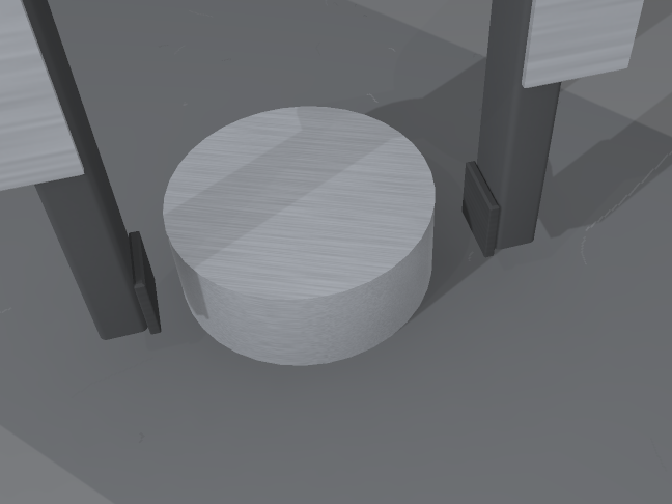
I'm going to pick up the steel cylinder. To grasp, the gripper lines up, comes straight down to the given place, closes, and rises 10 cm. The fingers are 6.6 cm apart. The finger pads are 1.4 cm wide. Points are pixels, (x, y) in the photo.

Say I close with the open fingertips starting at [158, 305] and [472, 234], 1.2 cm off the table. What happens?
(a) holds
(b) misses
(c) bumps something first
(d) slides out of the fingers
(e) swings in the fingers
a
